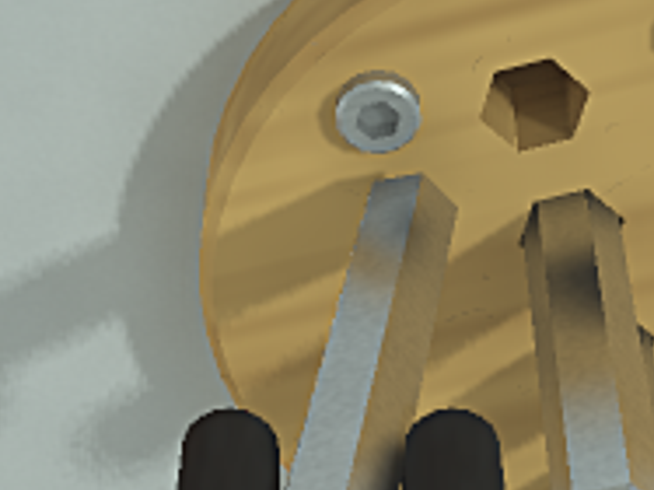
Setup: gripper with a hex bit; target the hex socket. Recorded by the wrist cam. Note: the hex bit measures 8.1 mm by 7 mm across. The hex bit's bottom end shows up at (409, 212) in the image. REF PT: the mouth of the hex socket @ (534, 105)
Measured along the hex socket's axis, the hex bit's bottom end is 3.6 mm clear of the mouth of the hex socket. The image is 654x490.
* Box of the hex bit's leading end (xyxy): [369, 176, 450, 247]
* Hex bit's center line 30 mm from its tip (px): (359, 419)
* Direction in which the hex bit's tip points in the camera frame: [0.14, -0.49, 0.86]
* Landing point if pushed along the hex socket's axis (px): (408, 187)
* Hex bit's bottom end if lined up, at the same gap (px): (537, 130)

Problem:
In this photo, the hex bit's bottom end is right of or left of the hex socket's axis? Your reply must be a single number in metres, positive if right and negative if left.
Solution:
-0.0106

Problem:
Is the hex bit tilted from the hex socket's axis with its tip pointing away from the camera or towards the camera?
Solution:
Away

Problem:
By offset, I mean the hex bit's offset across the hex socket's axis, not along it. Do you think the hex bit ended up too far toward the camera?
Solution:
No

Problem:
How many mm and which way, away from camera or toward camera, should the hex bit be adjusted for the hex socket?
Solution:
6.8 mm toward the camera.
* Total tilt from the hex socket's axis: 10 degrees
